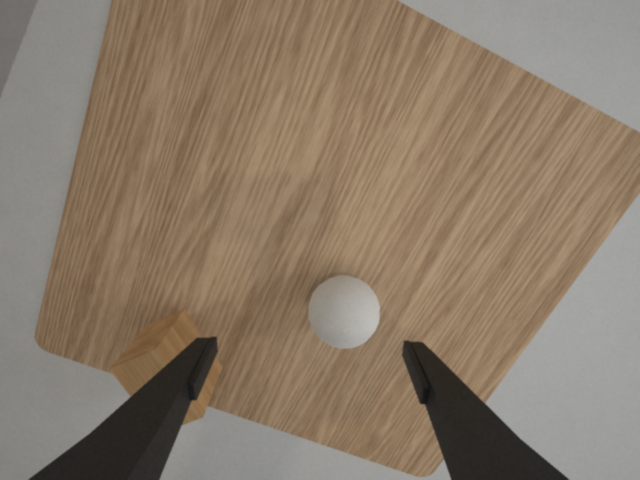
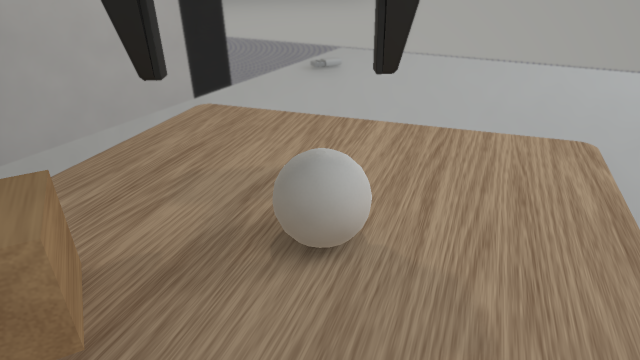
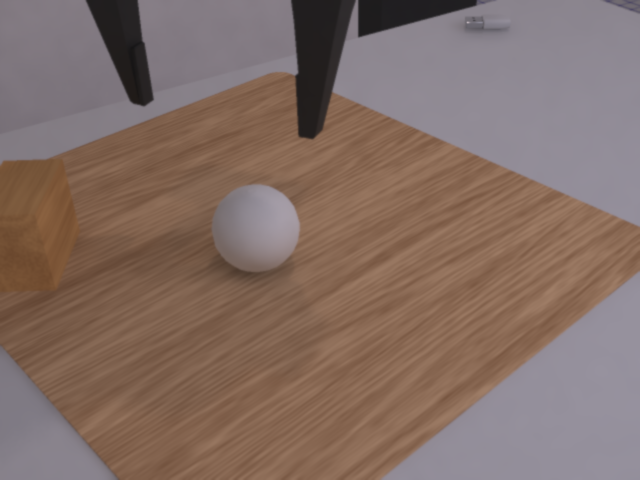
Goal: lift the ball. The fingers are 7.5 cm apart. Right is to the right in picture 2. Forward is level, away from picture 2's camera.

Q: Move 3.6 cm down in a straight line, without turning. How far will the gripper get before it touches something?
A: All the way
